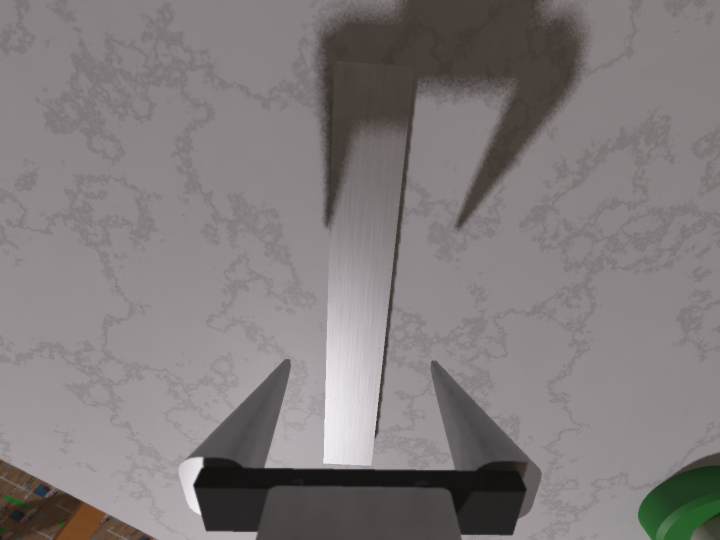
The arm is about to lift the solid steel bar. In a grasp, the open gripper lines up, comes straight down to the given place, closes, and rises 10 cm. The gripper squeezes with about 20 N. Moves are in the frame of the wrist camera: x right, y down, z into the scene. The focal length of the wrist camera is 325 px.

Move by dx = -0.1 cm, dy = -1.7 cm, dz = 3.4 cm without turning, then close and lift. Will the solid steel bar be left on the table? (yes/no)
no

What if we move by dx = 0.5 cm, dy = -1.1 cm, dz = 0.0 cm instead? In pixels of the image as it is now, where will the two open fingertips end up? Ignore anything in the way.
(300, 338) and (440, 340)

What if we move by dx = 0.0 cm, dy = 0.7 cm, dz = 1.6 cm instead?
(297, 367) and (423, 368)

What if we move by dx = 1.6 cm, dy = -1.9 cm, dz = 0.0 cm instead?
(325, 321) and (466, 322)
